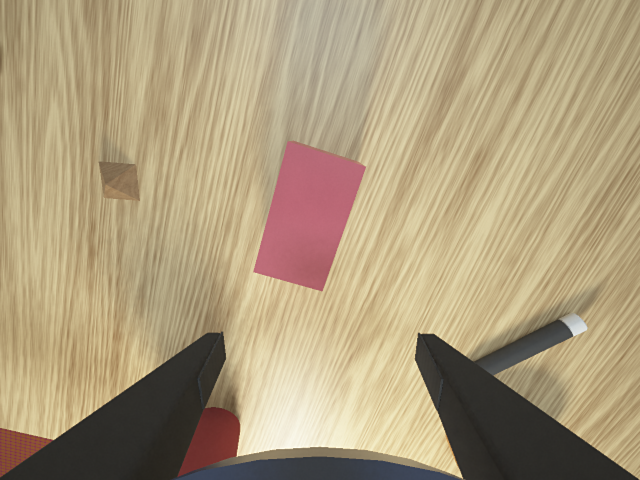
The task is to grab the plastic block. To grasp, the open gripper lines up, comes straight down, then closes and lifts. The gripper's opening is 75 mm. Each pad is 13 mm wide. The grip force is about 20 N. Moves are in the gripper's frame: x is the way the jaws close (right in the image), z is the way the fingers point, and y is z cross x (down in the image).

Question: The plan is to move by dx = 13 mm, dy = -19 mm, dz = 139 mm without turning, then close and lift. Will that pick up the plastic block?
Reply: No.

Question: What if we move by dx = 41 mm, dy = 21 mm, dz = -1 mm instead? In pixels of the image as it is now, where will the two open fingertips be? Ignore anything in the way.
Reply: (327, 389) and (510, 390)

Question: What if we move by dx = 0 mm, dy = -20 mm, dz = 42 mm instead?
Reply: (246, 258) and (395, 258)

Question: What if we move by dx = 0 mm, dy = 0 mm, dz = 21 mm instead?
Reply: (238, 316) and (402, 317)

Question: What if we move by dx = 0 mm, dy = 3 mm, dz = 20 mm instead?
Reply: (238, 322) and (402, 323)

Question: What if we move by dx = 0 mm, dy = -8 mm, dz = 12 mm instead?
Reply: (231, 310) and (409, 311)

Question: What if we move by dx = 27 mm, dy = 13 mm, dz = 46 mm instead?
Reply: (301, 310) and (438, 311)

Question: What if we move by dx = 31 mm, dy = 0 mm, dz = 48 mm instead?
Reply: (309, 288) and (447, 288)

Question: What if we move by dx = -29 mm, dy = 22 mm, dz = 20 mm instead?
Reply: (181, 357) and (338, 357)
